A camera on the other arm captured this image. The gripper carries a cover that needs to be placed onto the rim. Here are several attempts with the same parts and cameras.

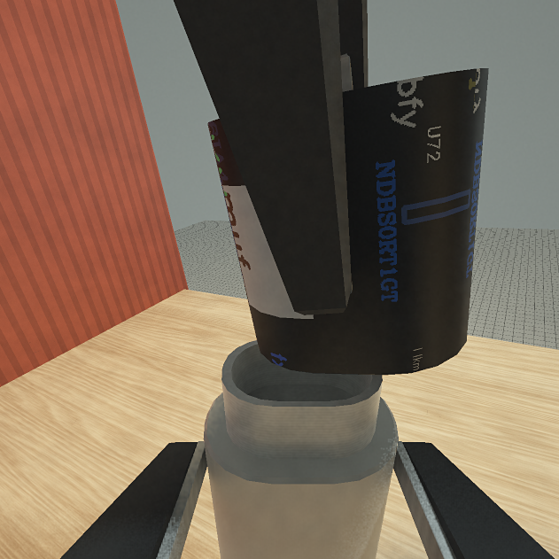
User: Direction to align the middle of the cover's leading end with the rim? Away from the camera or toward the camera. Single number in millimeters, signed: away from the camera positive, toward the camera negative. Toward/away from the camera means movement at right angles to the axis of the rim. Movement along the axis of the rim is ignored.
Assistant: -1

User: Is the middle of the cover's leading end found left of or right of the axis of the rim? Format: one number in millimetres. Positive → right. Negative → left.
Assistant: 8

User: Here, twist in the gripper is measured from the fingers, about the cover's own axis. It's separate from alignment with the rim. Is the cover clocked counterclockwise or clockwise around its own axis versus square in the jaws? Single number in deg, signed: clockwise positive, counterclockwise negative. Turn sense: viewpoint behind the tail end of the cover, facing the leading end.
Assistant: 0

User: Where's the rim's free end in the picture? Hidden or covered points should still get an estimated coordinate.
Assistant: (301, 367)

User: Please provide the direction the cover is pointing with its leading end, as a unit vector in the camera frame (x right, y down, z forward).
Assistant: [0.16, 0.88, 0.45]

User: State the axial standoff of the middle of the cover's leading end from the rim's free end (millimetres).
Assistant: 7 mm

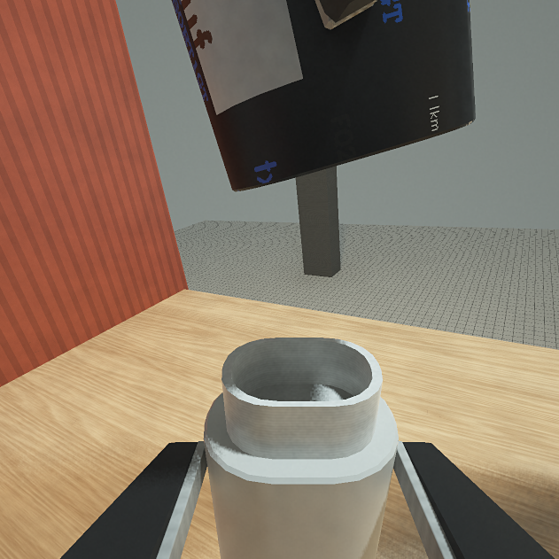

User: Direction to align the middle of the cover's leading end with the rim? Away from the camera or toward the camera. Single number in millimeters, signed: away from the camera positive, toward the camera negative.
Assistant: -4

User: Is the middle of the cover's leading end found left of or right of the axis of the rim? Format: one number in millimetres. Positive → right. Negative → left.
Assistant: 5

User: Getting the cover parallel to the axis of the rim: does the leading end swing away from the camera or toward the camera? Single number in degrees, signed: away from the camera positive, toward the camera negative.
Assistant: 1

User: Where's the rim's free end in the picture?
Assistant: (301, 367)

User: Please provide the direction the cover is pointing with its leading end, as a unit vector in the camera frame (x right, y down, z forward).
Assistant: [0.27, 0.88, 0.40]

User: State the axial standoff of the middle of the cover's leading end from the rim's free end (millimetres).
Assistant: 32 mm

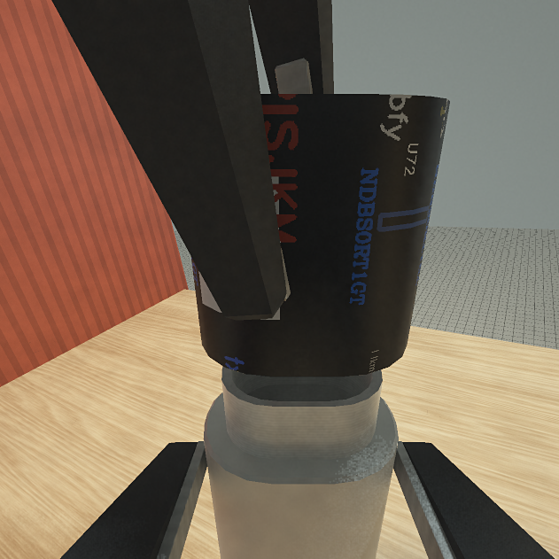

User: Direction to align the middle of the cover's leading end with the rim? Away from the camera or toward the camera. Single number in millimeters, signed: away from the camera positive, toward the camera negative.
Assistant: 0

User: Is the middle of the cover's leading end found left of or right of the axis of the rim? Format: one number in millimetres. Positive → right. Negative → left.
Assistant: 0

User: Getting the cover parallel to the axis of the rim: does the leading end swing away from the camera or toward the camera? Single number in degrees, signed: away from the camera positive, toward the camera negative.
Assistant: 0

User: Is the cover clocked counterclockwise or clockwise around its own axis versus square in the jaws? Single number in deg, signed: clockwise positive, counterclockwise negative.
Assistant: -16

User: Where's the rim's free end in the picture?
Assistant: (301, 367)

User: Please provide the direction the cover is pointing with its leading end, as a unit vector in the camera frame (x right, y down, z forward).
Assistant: [0.00, 0.89, 0.45]

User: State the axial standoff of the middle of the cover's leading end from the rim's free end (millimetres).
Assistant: 7 mm
